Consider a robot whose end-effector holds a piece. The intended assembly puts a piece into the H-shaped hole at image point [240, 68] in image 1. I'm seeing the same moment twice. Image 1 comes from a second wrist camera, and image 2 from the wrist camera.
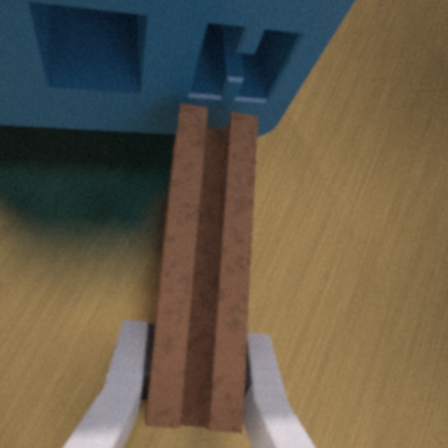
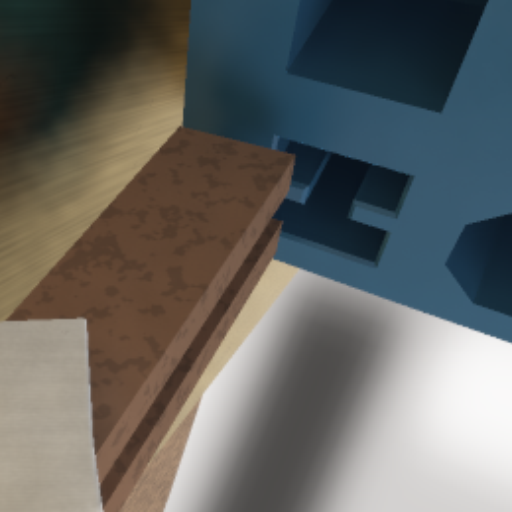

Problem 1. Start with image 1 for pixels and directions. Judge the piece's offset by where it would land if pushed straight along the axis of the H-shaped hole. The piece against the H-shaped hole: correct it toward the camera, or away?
toward the camera
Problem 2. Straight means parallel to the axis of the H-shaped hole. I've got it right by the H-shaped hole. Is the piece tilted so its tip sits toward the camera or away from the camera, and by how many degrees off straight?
Tip away from the camera, 3°
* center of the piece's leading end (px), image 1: (212, 134)
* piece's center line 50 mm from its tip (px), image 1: (201, 265)
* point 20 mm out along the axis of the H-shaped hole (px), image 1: (246, 122)
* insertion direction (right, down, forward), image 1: [-0.07, -0.97, 0.22]
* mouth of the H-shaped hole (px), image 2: (327, 204)
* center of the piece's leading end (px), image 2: (228, 190)
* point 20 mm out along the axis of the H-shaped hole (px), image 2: (296, 264)
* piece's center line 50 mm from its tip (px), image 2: (127, 328)
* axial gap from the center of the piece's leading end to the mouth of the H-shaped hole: 10.8 mm
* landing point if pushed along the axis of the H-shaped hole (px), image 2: (247, 161)
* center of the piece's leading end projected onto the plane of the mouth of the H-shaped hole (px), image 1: (210, 108)
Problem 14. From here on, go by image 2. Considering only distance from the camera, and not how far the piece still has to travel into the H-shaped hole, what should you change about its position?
Move it farther from the camera
